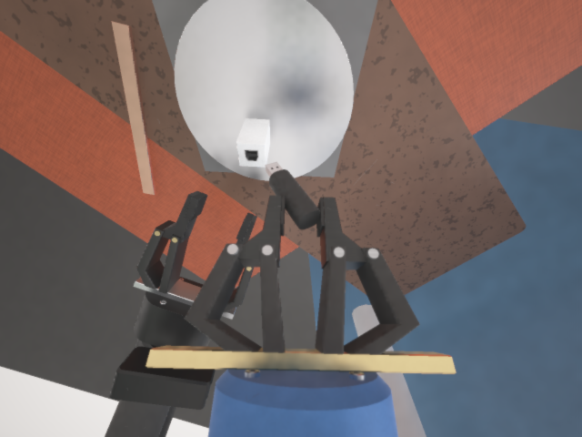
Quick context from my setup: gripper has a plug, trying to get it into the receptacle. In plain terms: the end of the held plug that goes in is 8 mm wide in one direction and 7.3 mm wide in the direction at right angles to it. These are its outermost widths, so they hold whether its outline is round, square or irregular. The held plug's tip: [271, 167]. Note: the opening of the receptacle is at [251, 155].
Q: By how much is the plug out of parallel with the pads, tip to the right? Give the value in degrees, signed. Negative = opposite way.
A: -28
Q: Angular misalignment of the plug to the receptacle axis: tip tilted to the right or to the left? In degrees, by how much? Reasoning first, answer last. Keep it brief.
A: Tip at [271, 167]
30 mm back along its center line: [292, 197]
If it were straight, that would be at [266, 200]
The difference has a component of 25.2 px to the right
At about 1.81 px/mm, that's 25.2 / 1.81 = 13.9 mm
Its rear end leans asin(13.9 / 30) = 28° that way, so its tip points to the left
So: Left, 28 degrees
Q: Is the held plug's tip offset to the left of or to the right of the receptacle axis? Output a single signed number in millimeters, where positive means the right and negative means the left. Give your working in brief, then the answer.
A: Tip at [271, 167], receptacle at [251, 155]
Gap along the axis ≈ 11.1 mm
Pushed straight in, it lands at [272, 158]
Its miss has a component of 20.8 px to the right
Scale that way ≈ 1.52 px/mm
Offset = 20.8 / 1.52 = 13.7 mm
So: 13.7
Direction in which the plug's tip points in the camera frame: [-0.46, -0.69, 0.56]
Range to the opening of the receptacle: 14.8 cm
